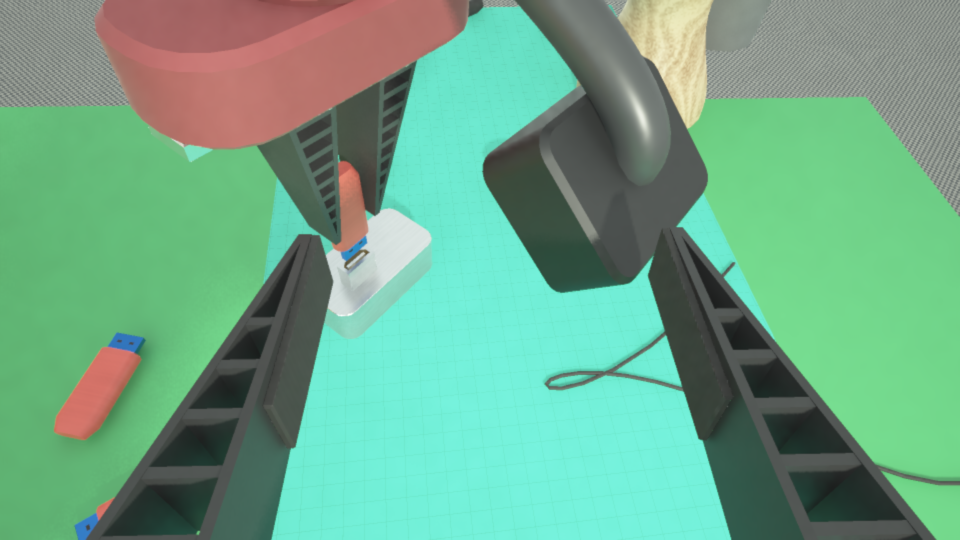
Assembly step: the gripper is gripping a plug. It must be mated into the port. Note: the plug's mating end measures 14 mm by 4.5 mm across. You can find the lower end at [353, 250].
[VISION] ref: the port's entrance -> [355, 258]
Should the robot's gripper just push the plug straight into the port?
Yes. It's lined up and straight, so slide it straight in.

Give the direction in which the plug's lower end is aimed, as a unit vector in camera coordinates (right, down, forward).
[-0.05, 0.59, 0.81]

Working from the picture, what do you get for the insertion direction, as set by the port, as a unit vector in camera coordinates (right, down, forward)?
[-0.05, 0.59, 0.81]

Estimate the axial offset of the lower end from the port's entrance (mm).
6.9 mm

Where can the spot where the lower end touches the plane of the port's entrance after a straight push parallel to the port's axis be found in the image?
[355, 258]
